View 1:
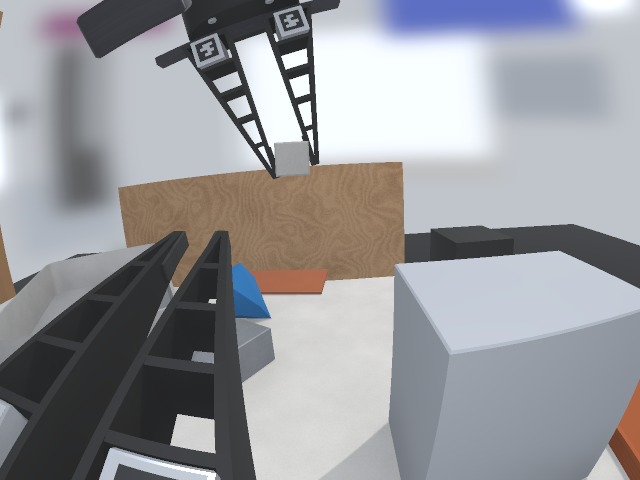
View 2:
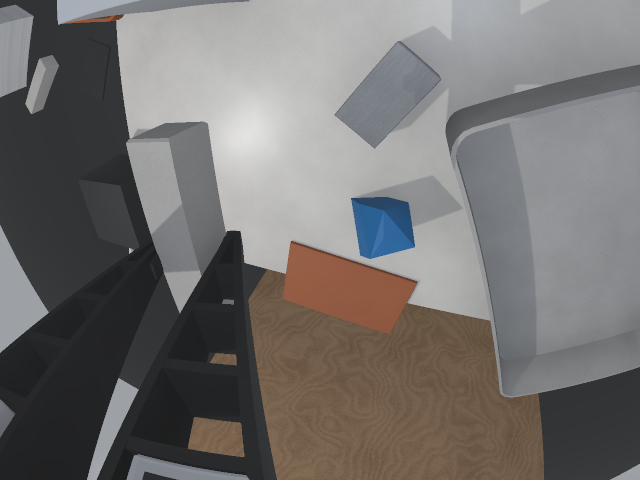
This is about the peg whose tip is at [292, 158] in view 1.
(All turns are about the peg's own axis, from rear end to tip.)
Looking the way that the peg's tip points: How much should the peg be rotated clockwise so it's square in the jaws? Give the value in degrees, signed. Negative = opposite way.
16
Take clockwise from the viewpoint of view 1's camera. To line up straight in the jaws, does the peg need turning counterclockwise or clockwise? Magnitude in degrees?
counterclockwise, 16°
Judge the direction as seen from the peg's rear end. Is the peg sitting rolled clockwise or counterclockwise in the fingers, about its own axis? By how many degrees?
counterclockwise, 16°
